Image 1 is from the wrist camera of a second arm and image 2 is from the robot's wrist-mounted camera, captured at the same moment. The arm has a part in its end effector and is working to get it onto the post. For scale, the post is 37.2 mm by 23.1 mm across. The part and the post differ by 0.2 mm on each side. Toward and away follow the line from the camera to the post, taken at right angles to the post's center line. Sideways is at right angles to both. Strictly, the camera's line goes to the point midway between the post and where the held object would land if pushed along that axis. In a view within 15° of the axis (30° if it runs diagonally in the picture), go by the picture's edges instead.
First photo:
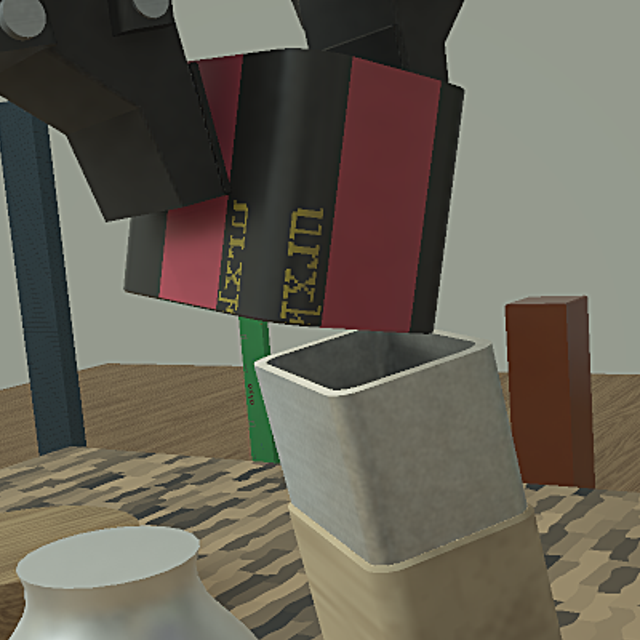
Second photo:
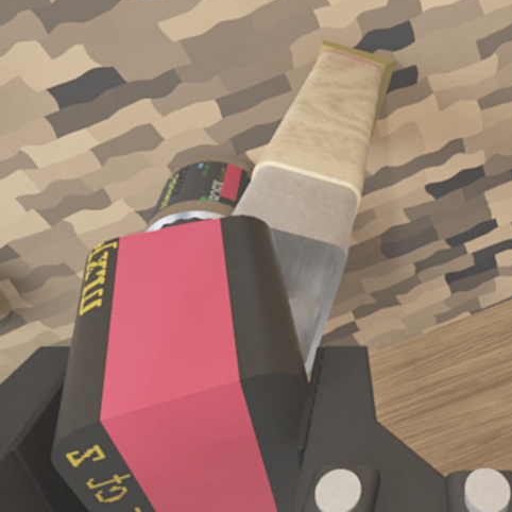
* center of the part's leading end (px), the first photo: [271, 311]
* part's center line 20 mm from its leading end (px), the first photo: [288, 163]
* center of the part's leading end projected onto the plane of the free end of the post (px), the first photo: [287, 373]

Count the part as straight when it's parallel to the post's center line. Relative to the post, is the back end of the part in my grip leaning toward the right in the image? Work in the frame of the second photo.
Yes

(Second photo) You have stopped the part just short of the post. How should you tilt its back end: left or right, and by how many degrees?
Left, 22°
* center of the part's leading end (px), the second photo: [204, 314]
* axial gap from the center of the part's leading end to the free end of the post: 8.9 mm
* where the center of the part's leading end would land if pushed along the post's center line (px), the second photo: [220, 282]
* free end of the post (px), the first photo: [363, 353]
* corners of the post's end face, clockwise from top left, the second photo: [226, 215], [350, 248], [307, 380], [200, 357]

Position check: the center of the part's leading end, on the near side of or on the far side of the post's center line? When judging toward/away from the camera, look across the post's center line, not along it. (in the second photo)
near side

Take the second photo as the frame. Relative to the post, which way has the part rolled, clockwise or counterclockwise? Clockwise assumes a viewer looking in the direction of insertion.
counterclockwise

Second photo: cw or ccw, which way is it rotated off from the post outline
ccw

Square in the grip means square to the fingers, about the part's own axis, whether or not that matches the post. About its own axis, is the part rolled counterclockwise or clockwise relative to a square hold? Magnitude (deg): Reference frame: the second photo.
1 degree clockwise
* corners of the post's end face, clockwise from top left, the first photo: [248, 362], [383, 318], [502, 342], [335, 399]

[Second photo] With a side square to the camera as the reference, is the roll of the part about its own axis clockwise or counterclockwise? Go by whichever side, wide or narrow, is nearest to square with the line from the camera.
counterclockwise
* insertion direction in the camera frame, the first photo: [0.24, 0.95, 0.22]
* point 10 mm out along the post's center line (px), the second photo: [257, 343]
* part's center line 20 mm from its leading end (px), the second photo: [211, 413]
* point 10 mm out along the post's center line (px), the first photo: [345, 283]
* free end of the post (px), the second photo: [270, 306]

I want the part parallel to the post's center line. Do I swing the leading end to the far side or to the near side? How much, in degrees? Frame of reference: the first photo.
6 degrees to the far side
